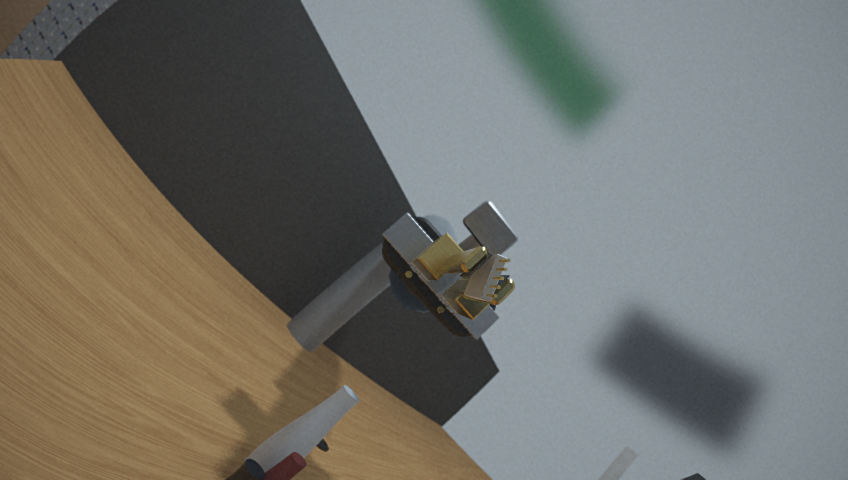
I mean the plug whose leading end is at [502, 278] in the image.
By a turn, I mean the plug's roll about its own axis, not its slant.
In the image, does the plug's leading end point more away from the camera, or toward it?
Toward

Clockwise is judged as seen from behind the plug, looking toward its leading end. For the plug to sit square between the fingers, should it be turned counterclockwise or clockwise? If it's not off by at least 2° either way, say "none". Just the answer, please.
Counterclockwise

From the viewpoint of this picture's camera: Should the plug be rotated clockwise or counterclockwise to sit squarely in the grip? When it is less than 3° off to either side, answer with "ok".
Clockwise

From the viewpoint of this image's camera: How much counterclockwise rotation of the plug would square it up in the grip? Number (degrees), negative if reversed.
-25.8
